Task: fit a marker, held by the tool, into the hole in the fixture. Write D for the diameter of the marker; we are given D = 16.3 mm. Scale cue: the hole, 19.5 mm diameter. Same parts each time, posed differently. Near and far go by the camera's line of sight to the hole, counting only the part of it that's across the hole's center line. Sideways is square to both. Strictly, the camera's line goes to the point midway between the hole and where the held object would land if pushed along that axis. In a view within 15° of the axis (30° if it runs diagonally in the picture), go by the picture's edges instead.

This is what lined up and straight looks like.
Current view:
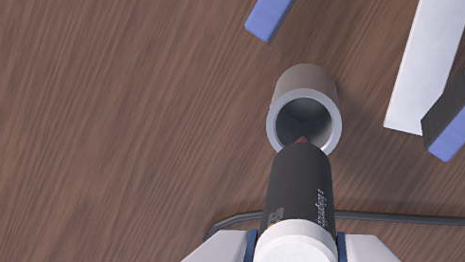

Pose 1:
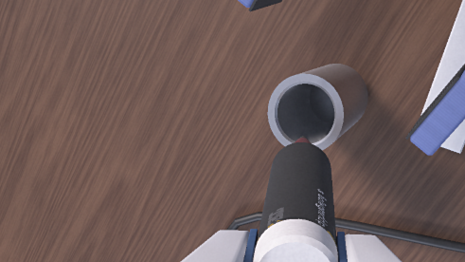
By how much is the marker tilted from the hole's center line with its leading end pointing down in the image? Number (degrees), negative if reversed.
-6
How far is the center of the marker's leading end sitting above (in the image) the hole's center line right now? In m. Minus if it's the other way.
-0.006
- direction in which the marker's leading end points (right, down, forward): [0.03, -0.45, 0.89]
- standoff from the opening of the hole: 0.007 m

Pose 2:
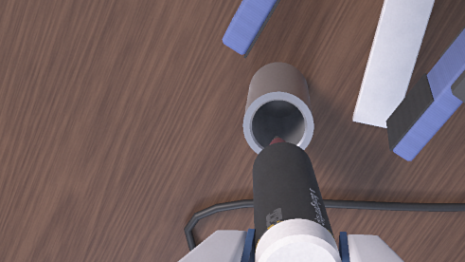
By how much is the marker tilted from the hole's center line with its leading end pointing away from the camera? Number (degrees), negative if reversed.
3
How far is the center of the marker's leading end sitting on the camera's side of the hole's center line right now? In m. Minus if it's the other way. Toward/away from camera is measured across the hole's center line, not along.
0.005
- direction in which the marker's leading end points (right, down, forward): [-0.07, -0.45, 0.89]
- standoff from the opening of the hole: 0.028 m

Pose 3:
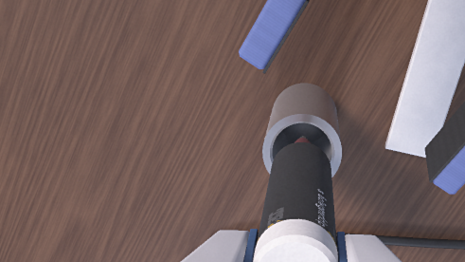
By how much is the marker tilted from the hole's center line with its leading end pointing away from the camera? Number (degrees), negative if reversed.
0
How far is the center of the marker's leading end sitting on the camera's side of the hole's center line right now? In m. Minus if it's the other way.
0.005
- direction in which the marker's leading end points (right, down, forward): [0.03, -0.45, 0.89]
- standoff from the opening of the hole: 0.000 m

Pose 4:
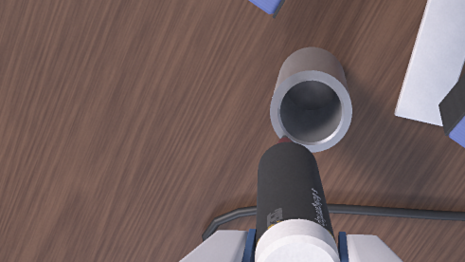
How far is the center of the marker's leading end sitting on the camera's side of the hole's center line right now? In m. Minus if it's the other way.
-0.009
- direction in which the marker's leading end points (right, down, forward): [-0.04, -0.45, 0.89]
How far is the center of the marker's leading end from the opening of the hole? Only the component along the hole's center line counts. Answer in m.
Can't tell exactly from nearly end-on: roughly 0.000 to 0.014 m. A side view would settle it.

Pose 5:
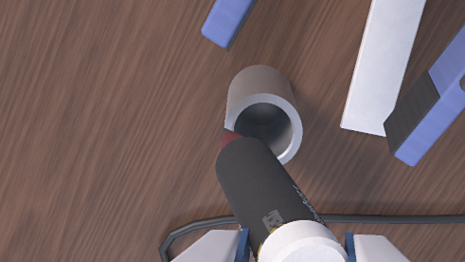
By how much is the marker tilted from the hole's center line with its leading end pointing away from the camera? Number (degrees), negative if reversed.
-1
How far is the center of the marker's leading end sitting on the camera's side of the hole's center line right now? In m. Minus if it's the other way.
0.003
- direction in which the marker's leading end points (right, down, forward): [-0.28, -0.47, 0.84]
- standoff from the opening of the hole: 0.008 m

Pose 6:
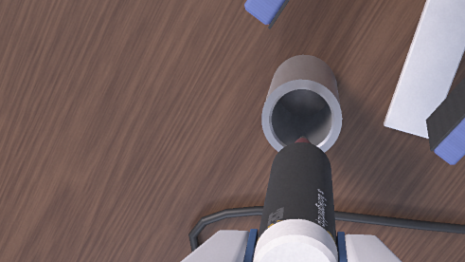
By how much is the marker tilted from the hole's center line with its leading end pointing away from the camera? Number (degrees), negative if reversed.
0
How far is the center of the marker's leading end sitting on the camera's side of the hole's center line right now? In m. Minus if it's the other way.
-0.005
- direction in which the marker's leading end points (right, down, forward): [0.03, -0.45, 0.89]
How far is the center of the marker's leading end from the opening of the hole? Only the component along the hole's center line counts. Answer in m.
Can't tell exactly from nearly end-on: roughly 0.000 to 0.017 m. A side view would settle it.

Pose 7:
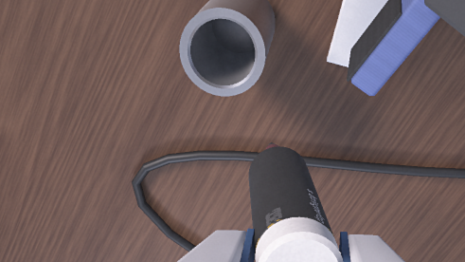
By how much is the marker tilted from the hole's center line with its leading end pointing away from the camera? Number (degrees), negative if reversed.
8
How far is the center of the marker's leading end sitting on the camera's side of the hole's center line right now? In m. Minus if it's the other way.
-0.021
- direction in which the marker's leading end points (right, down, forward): [-0.09, -0.42, 0.90]
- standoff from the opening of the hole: 0.001 m
